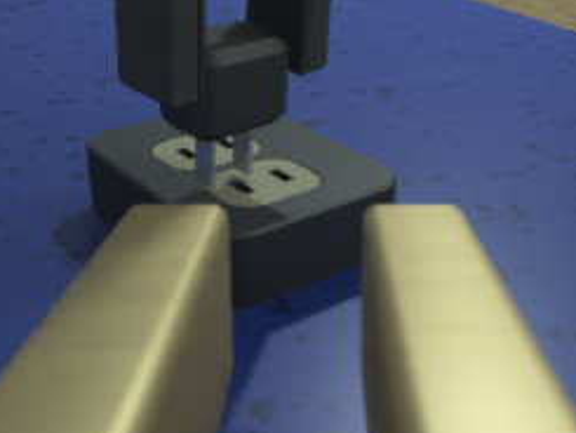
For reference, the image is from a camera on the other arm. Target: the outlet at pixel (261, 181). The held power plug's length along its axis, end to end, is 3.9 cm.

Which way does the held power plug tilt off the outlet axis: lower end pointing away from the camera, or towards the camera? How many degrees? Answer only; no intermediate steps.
away, 0.7°
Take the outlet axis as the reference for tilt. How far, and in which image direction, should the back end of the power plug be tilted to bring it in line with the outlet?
2.4° to the left
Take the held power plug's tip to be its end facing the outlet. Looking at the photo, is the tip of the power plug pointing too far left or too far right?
It's pointing too far left.
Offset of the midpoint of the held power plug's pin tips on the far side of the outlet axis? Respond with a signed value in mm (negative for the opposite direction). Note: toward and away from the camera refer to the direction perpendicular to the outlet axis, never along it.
-1
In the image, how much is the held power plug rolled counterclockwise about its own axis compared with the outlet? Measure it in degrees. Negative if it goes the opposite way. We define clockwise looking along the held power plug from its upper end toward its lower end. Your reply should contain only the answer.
5.9
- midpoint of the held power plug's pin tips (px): (224, 178)
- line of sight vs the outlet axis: 64.6°
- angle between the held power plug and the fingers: 0.0°
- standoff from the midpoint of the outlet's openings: 2 mm
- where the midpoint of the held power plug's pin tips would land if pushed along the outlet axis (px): (224, 183)
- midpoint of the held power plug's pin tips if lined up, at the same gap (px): (261, 175)
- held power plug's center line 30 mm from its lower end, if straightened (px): (220, 68)
